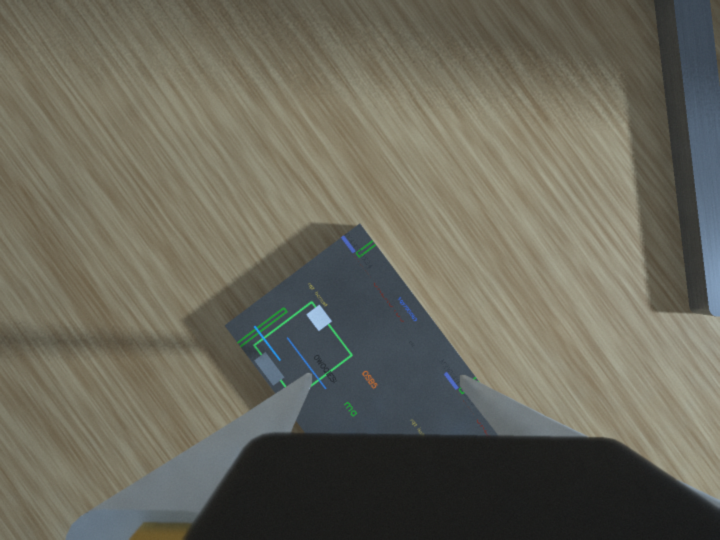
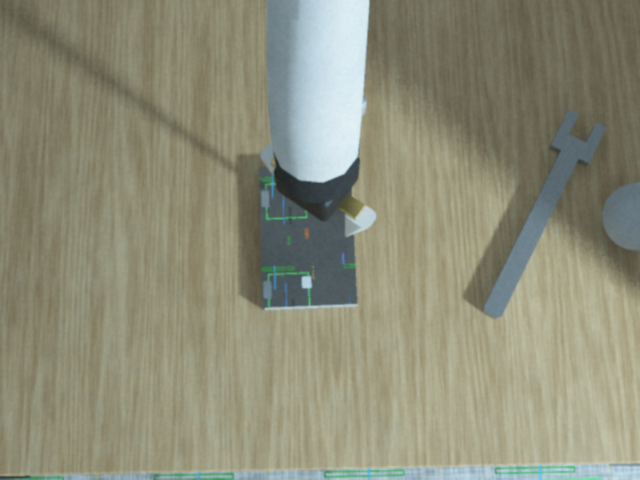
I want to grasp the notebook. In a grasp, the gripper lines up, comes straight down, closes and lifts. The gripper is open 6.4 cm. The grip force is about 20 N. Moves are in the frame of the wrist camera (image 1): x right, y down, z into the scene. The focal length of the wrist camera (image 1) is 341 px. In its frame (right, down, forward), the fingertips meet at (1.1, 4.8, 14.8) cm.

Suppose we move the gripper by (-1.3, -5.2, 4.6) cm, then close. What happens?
It slips out as the fingers close.

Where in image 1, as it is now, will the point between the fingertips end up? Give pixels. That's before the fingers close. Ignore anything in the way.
(356, 262)
